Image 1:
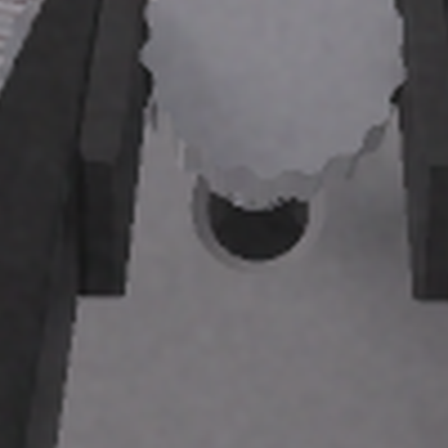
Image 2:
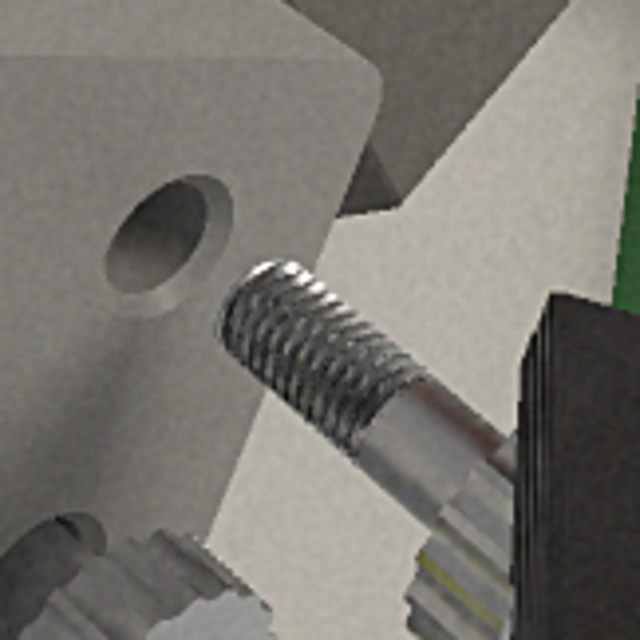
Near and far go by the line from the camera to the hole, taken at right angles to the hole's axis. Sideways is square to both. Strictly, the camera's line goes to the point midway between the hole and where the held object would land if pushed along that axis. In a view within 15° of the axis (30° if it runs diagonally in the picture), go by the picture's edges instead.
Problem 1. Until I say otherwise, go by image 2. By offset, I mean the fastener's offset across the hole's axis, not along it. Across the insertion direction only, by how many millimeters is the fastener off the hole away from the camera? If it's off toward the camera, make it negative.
+1 mm
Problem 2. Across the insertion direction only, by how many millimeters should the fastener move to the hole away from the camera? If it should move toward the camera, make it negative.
-1 mm
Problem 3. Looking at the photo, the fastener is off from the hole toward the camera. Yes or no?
No
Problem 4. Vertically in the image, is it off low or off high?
High
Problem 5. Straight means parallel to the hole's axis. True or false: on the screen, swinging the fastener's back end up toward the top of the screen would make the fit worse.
False
